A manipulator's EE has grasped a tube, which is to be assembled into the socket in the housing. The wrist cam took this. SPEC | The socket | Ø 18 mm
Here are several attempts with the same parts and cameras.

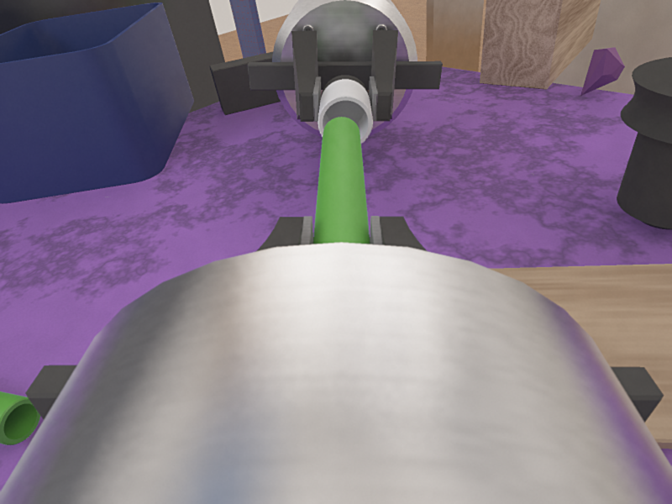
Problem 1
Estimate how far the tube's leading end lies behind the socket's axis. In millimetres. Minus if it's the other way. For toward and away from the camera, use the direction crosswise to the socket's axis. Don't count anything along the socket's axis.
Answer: 0.8

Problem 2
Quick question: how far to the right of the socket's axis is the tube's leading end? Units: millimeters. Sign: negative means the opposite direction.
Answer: -1.6

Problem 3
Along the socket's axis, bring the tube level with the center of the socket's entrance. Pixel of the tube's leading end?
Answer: (341, 125)

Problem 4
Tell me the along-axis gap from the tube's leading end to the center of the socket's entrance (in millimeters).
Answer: 9.9 mm

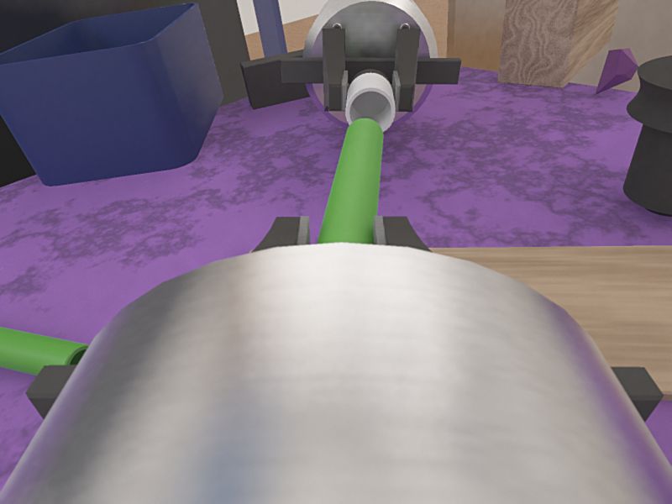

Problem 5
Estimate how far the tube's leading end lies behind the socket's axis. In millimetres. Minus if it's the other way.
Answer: -1.0

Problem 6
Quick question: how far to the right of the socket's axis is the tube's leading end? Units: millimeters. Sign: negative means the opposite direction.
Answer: -2.5

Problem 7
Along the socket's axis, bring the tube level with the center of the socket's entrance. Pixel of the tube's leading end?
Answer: (364, 110)

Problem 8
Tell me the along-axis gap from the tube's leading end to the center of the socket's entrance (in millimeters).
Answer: 29.6 mm

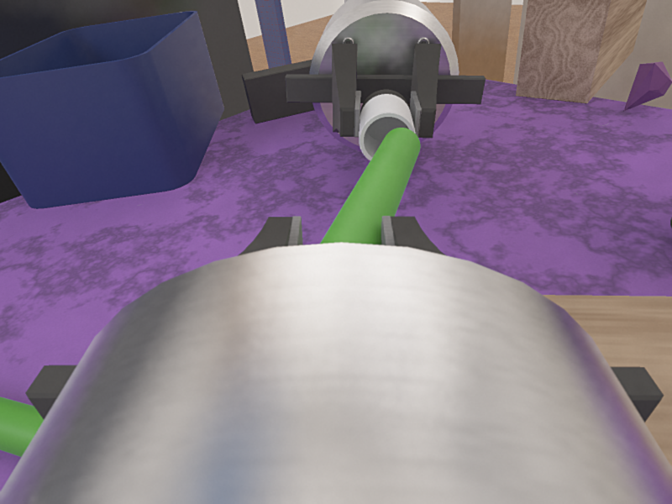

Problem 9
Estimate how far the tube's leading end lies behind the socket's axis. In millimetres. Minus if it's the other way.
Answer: 1.6

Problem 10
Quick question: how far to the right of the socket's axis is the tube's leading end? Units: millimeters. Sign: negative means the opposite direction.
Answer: 4.9

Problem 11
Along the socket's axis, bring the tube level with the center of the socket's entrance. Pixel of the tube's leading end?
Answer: (400, 142)

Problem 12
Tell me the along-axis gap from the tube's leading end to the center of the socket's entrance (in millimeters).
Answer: 4.0 mm

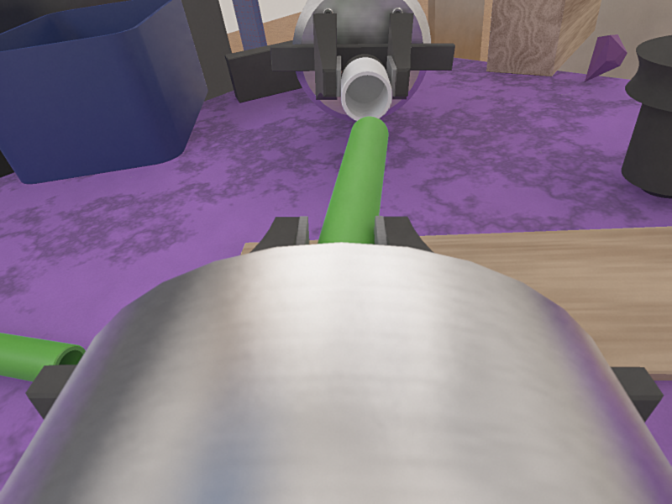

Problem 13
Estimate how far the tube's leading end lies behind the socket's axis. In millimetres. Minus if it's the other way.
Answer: 5.1

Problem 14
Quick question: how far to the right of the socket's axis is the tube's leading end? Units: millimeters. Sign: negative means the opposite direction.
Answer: -1.0

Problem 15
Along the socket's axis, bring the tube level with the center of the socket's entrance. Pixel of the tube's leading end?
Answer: (366, 110)

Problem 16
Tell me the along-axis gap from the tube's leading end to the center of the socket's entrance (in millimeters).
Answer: 27.8 mm
